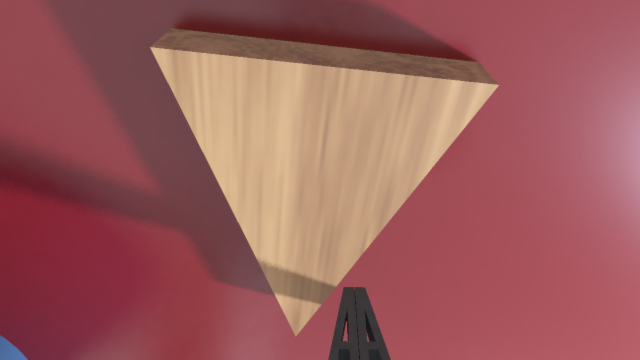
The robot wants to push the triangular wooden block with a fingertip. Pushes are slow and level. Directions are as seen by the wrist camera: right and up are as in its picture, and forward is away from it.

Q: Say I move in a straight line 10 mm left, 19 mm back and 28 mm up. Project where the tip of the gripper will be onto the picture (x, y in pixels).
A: [323, 209]

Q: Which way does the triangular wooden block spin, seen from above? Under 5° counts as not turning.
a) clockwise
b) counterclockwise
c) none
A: a

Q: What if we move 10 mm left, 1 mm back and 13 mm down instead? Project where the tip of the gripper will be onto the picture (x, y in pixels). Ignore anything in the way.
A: [320, 334]
